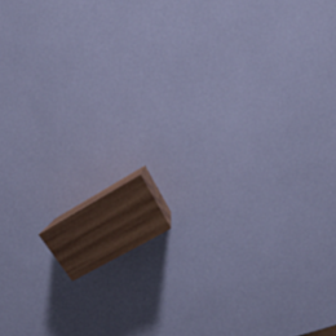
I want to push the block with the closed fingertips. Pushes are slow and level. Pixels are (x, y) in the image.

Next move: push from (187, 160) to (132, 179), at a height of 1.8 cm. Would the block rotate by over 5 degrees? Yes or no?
Yes
